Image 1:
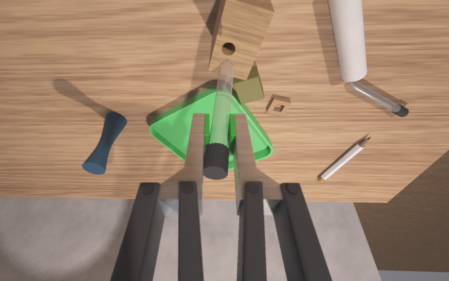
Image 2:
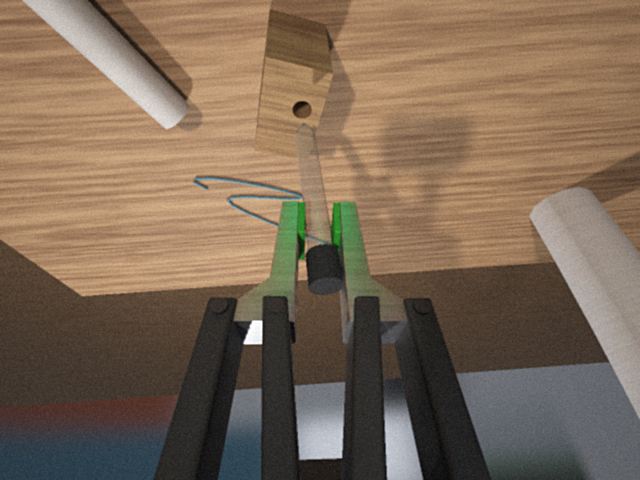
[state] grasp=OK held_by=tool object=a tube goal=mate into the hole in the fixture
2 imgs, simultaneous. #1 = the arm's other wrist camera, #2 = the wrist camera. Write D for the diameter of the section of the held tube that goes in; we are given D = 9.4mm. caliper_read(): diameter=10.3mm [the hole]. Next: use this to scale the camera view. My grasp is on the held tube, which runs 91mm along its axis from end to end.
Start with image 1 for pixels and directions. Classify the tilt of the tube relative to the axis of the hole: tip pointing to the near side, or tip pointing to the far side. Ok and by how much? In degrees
near side, 1.2 degrees

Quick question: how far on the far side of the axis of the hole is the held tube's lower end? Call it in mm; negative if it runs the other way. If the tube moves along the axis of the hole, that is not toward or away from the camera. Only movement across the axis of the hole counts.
0.7
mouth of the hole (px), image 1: (228, 49)
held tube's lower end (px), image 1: (227, 60)
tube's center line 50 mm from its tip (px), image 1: (221, 109)
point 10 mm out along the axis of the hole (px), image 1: (228, 56)
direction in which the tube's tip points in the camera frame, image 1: [0.08, -0.77, 0.63]
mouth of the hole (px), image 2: (302, 110)
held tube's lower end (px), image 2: (303, 125)
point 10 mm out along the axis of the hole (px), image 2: (302, 121)
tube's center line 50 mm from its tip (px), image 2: (313, 196)
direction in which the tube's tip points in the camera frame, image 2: [-0.11, -0.79, 0.60]
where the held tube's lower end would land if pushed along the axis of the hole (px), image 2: (303, 108)
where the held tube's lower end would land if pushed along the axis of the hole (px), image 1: (227, 49)
